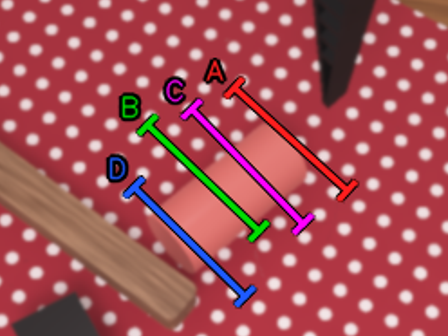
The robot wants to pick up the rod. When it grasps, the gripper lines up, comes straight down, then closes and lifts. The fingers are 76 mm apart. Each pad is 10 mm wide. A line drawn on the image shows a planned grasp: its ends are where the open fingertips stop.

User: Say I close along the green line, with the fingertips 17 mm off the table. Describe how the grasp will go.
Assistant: It's held firmly, and lifts cleanly.
